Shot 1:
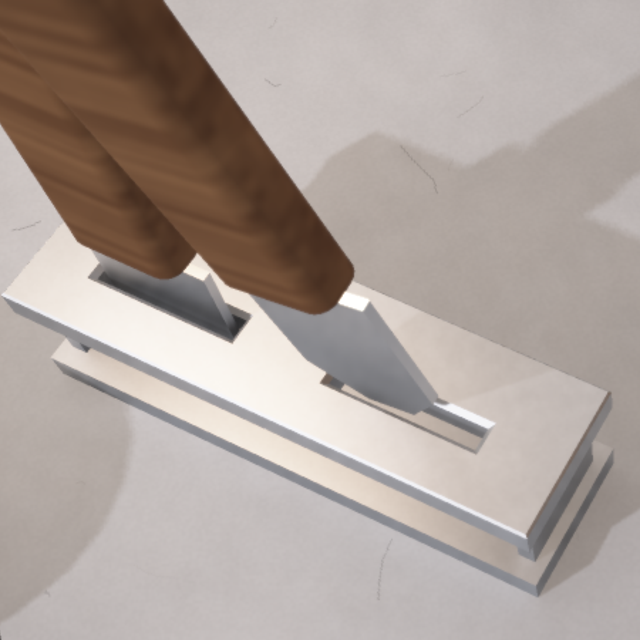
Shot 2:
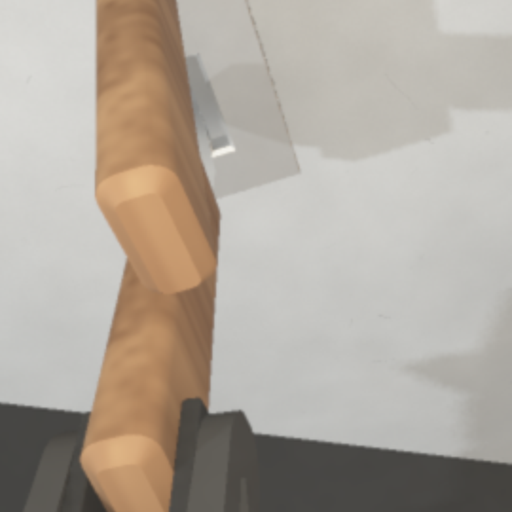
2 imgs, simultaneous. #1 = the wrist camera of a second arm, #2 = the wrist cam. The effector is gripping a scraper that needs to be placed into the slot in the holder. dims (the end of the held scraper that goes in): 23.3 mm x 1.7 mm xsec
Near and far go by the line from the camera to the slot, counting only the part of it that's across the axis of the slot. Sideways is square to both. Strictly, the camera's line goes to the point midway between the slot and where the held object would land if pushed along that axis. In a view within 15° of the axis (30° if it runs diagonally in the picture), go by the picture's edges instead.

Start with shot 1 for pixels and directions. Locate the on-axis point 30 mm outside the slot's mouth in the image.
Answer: (369, 290)
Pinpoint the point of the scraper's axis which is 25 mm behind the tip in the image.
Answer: (318, 312)
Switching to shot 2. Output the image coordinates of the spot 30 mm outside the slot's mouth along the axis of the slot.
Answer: (221, 198)
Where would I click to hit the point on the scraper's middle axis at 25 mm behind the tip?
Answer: (189, 163)
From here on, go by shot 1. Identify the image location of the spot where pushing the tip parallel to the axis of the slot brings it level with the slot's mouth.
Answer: (393, 408)
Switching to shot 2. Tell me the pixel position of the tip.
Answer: (197, 108)
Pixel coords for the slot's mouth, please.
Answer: (205, 107)
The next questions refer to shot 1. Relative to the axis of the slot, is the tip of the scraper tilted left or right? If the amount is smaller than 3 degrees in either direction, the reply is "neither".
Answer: Right
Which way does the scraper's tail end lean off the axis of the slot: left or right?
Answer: Left
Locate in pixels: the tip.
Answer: (392, 404)
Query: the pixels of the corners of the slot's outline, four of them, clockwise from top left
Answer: (341, 360), (487, 425), (474, 447), (327, 381)
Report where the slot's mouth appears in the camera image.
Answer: (406, 403)
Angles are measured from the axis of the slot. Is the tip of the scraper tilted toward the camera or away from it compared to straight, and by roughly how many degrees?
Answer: Toward the camera, 6°
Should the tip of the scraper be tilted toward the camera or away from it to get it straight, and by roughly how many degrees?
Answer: Away from the camera, 6°
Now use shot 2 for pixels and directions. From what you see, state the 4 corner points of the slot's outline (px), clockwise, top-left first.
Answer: (177, 63), (196, 57), (230, 148), (213, 153)
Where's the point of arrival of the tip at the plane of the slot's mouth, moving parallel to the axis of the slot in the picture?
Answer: (196, 105)
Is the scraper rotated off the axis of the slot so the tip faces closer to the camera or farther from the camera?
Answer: Farther
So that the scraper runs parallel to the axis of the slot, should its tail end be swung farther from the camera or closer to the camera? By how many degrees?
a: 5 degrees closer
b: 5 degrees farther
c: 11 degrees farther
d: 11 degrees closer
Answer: c
